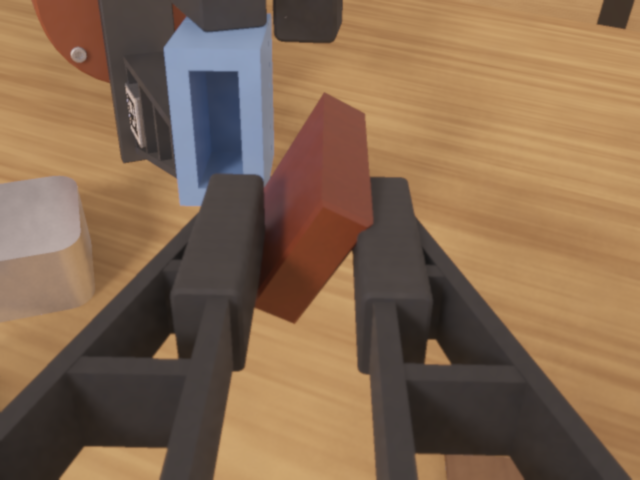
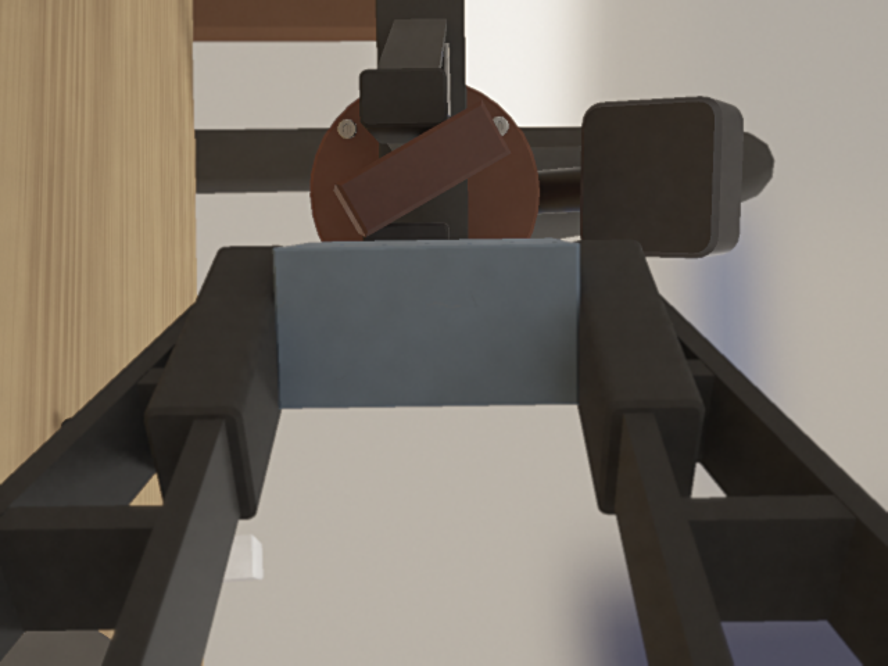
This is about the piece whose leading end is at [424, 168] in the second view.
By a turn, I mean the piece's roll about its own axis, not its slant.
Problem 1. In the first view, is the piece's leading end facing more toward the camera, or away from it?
Away
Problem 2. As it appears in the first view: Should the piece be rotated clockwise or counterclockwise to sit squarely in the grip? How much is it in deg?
Counterclockwise, 29°
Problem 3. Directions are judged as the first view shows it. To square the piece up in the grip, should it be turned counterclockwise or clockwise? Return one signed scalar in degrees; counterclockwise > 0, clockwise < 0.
+29
